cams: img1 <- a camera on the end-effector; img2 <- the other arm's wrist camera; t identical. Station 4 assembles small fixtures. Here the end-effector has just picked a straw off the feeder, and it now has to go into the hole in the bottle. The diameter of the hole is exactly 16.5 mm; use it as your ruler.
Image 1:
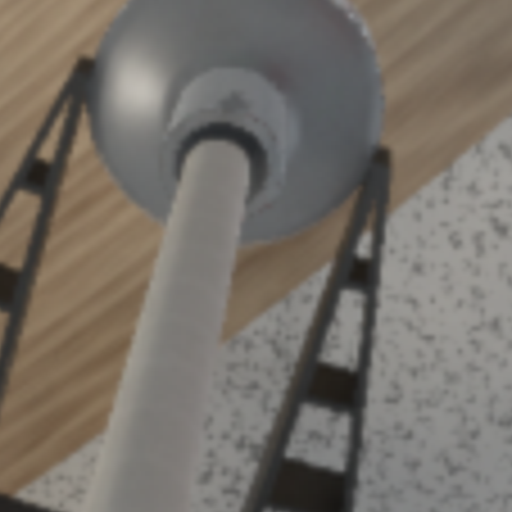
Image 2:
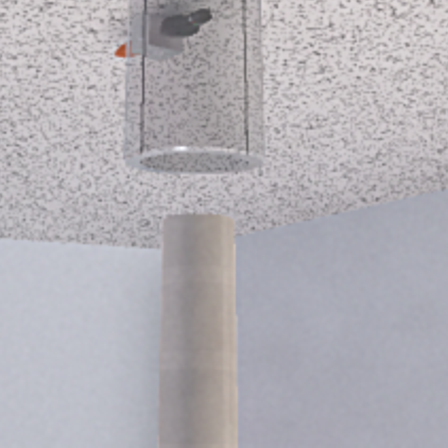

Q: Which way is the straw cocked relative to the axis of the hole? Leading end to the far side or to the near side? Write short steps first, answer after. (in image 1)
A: Leading end at [217, 169]
50 mm back along its center line: [185, 304]
If it were straight, that would be at [193, 273]
The difference has a component of 32.8 px to the far side
At about 6.55 px/mm, that's 32.8 / 6.55 = 5.0 mm
Its back end leans asin(5.0 / 50) = 6° that way, so its leading end points to the near side
Answer: near side

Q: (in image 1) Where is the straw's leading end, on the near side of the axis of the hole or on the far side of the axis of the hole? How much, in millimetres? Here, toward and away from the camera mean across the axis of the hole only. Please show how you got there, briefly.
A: Image 1: leading end at [217, 169], hole at [221, 166]
Image 2: leading end at [198, 221], hole at [194, 163]
Let g be the gap along the axis, d the offset away from image 1's camera, and s the offset to the right in image 1
s ≈ -0.5 mm
In image 1 it looks 0.6 mm out along the axis: 0.3 g + 0.95 d = 0.6
In image 2 it looks 8.5 mm out along the axis: 0.98 g - 0.17 d + 0.01 s = 8.5
Solving: g = 8.3 mm, d = -2.0 mm
Answer: near side, 2.0 mm
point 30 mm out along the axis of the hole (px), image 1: [208, 221]
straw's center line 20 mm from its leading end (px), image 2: [198, 366]
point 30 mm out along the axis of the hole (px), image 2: [194, 380]
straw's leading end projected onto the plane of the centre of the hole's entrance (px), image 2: [198, 165]
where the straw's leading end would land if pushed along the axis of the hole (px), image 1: [220, 155]
